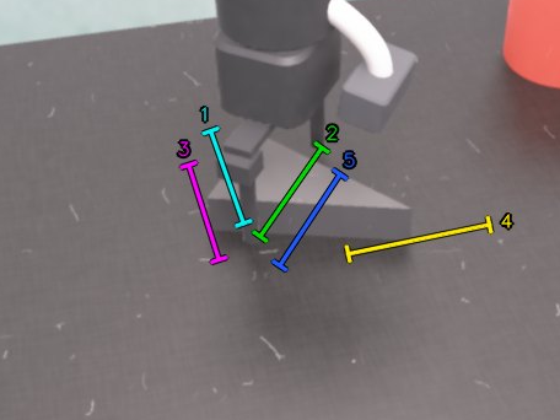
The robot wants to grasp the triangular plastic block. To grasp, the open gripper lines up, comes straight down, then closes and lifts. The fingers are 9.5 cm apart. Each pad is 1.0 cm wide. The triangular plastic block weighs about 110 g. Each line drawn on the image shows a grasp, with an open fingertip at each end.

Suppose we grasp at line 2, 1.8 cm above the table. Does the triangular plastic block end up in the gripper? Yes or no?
Yes
